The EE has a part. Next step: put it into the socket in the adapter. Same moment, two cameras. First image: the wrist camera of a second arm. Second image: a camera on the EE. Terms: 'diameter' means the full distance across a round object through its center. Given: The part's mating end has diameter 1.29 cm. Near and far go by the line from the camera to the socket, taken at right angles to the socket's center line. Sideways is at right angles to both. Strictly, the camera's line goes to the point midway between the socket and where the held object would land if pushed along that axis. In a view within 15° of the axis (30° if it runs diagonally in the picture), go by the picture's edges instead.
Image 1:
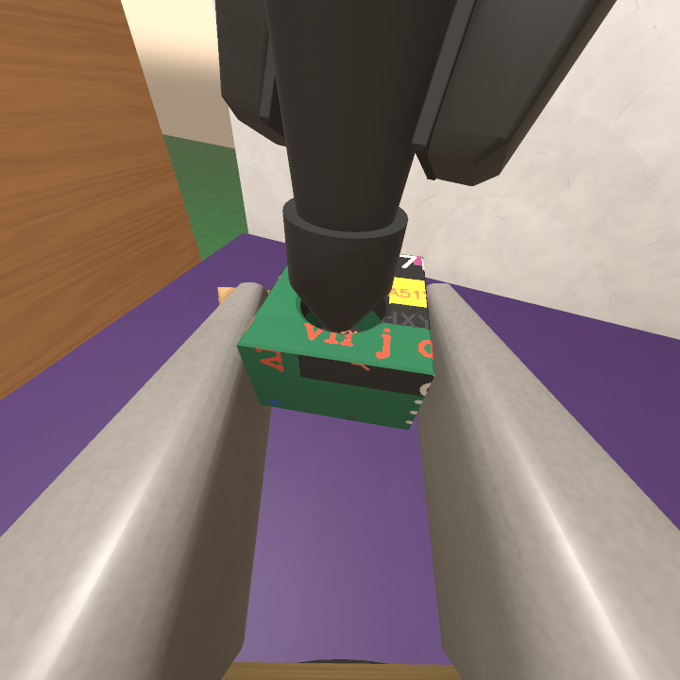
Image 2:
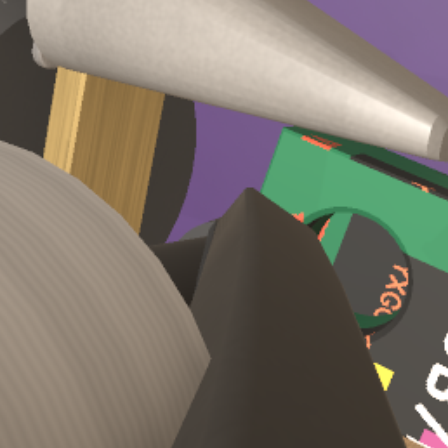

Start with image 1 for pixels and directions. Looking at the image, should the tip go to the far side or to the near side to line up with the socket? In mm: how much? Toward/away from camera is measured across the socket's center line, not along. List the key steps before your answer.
Image 1: tip at (338, 319), socket at (343, 300)
Image 2: tip at (280, 256), socket at (343, 277)
Let g be the gap along the axis, d the offset away from image 1's camera, and s the offset to the right in image 1
s ≈ -0.8 mm
In image 1 it looks -2.8 mm out along the axis: 0.8 g + 0.6 d + 0.01 s = -2.8
In image 2 it looks 4.6 mm out along the axis: 0.35 g - 0.62 d + 0.71 s = 4.6
Solving: g = 1.9 mm, d = -7.2 mm
=> far side, 7.2 mm
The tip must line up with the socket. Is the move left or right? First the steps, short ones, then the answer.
Tip at (338, 319), socket at (343, 300)
Gap along the axis ≈ 1.9 mm
Pushed straight in, it lands at (337, 329)
Its miss has a component of 4.8 px left
Scale that way ≈ 6.31 px/mm
Offset = 4.8 / 6.31 = 0.8 mm
=> right
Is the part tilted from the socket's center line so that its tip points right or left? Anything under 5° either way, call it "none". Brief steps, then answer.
Tip at (338, 319)
20 mm back along its center line: (350, 149)
If it were straight, that would be at (343, 149)
The difference has a component of 6.8 px right
At about 11.22 px/mm, that's 6.8 / 11.22 = 0.6 mm
Its back end leans asin(0.6 / 20) = 2° that way, so its tip points left
=> none
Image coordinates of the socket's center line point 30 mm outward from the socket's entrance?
(358, 17)
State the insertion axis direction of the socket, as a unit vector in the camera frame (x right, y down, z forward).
[-0.04, 0.69, 0.72]
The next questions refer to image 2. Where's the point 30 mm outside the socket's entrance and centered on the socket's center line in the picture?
(233, 350)
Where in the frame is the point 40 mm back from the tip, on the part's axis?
(67, 371)
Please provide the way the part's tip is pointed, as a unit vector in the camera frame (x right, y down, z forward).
[0.34, -0.15, 0.93]
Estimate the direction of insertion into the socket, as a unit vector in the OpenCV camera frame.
[0.33, -0.12, 0.94]
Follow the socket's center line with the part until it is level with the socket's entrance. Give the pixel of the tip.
(286, 253)
